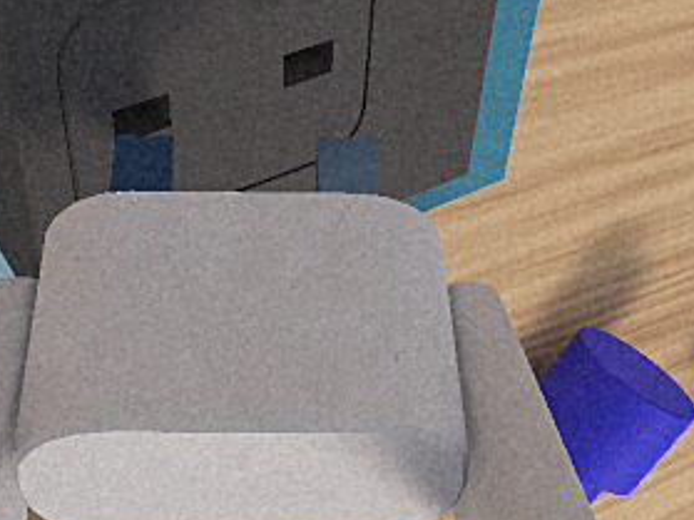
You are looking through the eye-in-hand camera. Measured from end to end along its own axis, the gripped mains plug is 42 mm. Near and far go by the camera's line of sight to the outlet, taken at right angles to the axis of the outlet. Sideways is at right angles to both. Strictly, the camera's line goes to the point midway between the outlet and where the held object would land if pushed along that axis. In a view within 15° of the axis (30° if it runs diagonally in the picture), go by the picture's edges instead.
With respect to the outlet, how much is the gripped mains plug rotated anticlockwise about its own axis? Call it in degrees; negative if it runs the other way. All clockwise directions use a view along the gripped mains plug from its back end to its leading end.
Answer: 1
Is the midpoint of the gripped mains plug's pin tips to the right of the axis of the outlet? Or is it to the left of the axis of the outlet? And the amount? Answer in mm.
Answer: 2.9 mm left
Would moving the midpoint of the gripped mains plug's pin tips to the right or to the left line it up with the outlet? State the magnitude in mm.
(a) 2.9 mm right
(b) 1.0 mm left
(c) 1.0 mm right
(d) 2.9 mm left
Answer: a
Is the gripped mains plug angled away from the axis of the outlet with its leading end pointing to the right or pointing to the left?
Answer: right
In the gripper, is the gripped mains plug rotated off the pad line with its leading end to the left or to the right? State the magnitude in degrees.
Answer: 0°
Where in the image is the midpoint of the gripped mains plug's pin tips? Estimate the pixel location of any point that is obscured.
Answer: (245, 145)
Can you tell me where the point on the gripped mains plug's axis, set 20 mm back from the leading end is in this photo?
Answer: (243, 290)
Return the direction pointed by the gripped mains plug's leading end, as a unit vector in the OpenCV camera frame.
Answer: [-0.01, -0.79, 0.62]
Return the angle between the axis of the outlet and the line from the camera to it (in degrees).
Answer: 44
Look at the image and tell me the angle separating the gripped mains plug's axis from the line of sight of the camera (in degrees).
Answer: 46
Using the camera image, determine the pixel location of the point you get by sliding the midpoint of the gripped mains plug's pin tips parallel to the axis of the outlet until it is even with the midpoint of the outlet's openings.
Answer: (208, 105)
